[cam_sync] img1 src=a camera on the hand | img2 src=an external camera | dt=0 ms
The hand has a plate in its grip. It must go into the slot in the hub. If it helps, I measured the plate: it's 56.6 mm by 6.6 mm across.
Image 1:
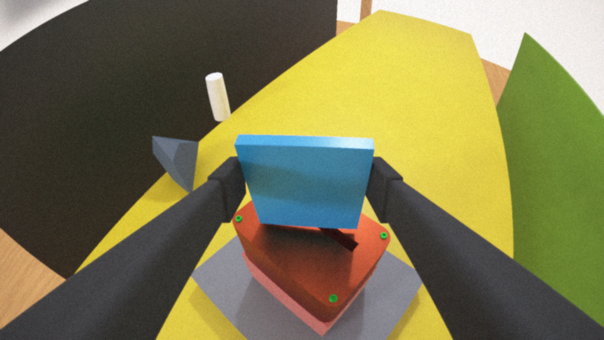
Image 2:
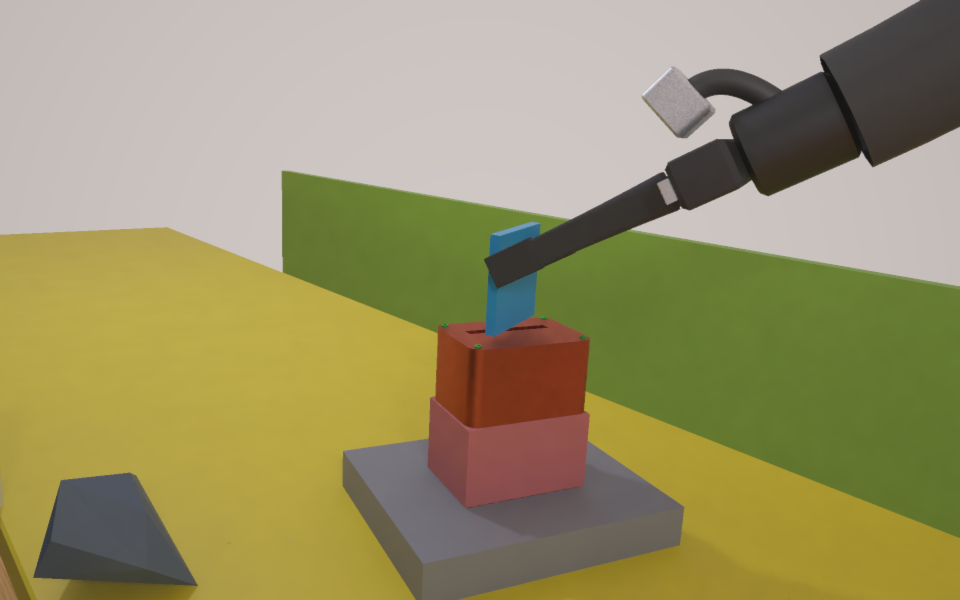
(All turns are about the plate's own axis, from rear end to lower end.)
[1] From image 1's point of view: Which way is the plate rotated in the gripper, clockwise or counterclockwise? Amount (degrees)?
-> 6° clockwise
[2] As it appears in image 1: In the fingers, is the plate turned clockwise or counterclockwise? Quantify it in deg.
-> 6° clockwise
